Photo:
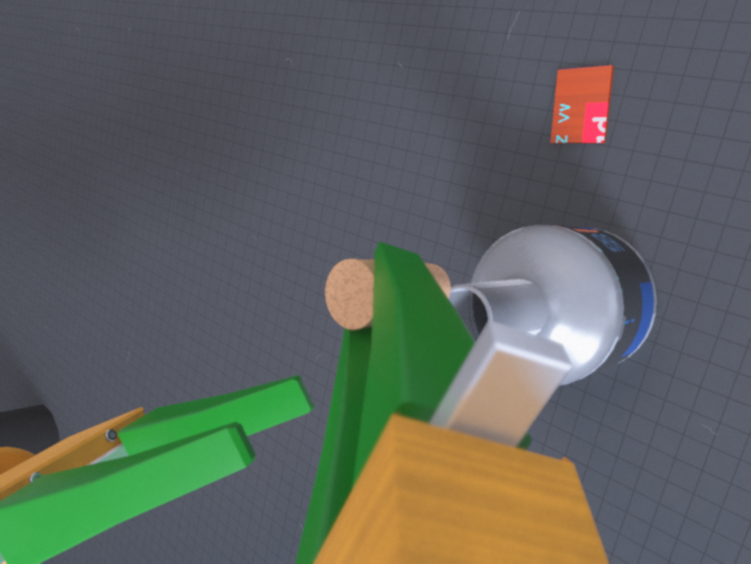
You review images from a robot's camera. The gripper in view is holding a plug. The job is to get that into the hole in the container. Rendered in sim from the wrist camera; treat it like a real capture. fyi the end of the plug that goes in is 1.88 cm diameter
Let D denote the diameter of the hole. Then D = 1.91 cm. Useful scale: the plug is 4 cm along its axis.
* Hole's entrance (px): (461, 318)
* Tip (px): (430, 287)
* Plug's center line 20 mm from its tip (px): (393, 290)
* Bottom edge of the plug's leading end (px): (433, 310)
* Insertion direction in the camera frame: [0.64, -0.04, 0.77]
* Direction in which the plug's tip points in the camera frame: [0.63, -0.04, 0.77]
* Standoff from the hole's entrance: 0.2 mm
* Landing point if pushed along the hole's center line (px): (430, 287)
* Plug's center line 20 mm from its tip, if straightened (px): (393, 290)
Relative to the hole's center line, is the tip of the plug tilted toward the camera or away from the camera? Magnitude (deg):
0°
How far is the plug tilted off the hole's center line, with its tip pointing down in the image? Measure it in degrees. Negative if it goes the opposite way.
0
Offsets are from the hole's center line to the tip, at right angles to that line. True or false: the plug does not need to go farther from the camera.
True
